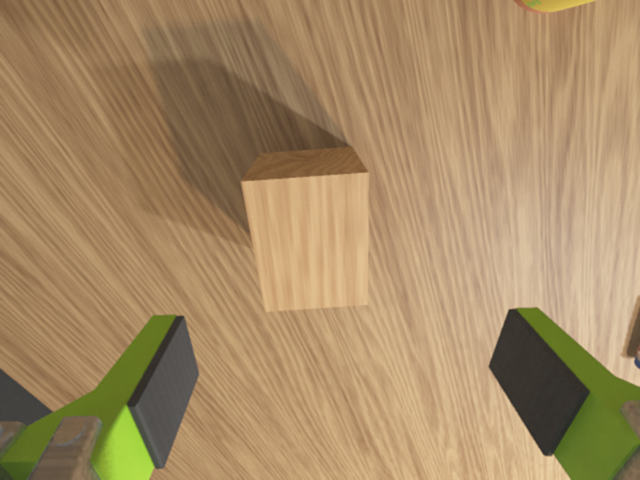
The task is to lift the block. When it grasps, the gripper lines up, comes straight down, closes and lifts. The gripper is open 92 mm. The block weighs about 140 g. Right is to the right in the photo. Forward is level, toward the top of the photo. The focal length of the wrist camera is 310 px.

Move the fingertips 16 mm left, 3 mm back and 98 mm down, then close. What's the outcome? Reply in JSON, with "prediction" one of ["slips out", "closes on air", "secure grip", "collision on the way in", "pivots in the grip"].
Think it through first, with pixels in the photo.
Open fingertips: (222, 221) and (379, 219)
Their height above the table: 20 mm
Way in: clear.
The fingers overlap it by 37 mm from their tips.
Width at the pads: 54 mm
Once gripped, the pads press on it head-on.
Weight: about 140 g
Center of mass: (311, 225), 1 mm horizontally from the middle of where it's gripped
The pads can hold that.
Answer: {"prediction": "secure grip"}

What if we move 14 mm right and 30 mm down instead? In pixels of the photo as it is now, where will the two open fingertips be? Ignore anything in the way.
(256, 285) and (491, 281)
